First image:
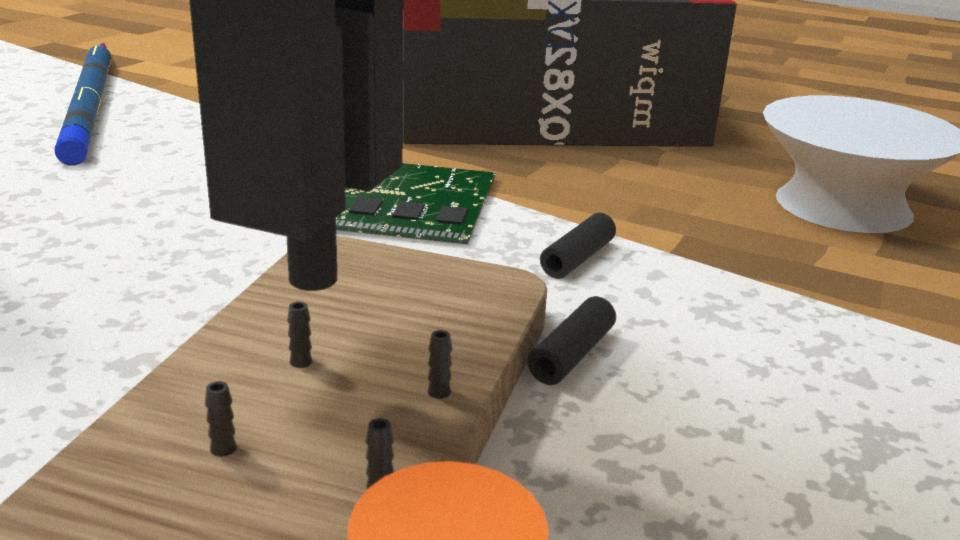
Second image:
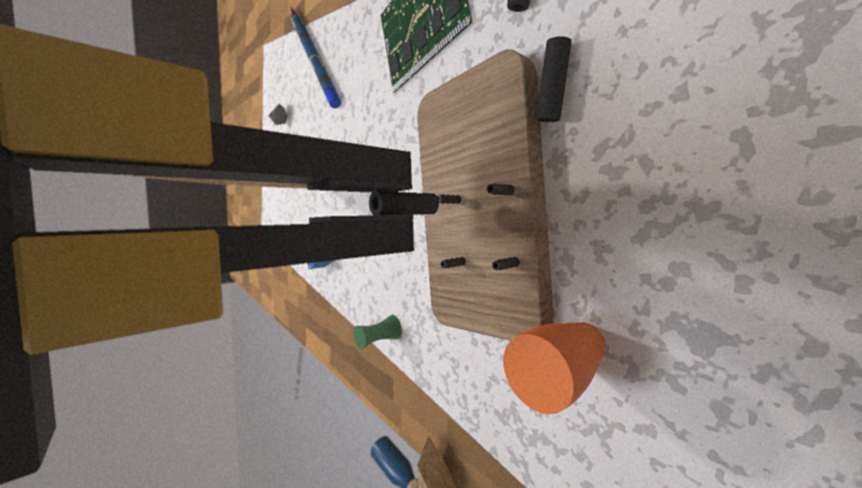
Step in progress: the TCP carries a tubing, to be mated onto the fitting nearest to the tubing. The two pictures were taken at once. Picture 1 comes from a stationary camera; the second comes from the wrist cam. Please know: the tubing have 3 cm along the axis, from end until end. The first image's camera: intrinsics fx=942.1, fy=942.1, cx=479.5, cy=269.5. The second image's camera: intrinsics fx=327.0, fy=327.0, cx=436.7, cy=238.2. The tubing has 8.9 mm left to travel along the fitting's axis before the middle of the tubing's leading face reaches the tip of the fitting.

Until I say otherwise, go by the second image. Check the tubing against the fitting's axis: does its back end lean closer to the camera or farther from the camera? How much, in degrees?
0°
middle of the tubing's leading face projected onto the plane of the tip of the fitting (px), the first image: (315, 317)
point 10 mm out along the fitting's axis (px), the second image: (422, 198)
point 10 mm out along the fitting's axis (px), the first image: (295, 264)
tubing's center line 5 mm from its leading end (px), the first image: (312, 258)
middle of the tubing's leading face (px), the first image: (313, 280)
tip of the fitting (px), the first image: (298, 306)
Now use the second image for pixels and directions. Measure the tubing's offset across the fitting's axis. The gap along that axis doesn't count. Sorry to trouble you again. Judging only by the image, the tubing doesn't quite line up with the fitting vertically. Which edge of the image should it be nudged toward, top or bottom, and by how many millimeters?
Top, 2.4 mm
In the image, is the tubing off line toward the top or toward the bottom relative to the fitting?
Toward the bottom
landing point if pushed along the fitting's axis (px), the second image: (446, 204)
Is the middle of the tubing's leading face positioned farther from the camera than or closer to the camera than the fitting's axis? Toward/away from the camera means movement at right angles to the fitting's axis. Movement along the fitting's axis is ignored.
closer
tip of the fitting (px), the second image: (438, 198)
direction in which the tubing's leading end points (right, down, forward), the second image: [0.73, -0.06, 0.68]
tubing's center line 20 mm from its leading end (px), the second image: (396, 203)
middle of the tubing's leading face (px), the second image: (432, 203)
